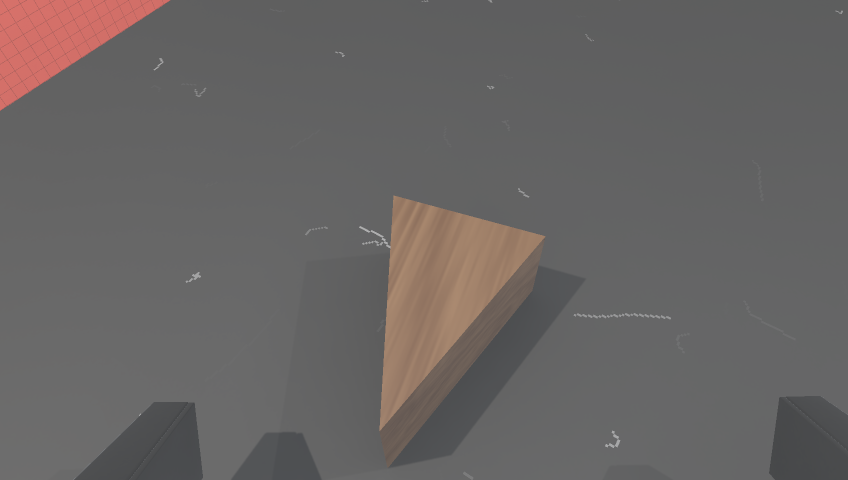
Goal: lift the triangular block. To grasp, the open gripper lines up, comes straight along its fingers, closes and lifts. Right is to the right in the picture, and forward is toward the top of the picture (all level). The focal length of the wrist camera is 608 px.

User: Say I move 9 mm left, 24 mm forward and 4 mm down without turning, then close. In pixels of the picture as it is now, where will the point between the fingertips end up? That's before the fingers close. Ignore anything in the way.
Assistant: (438, 337)

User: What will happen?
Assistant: It's held firmly, and lifts cleanly.
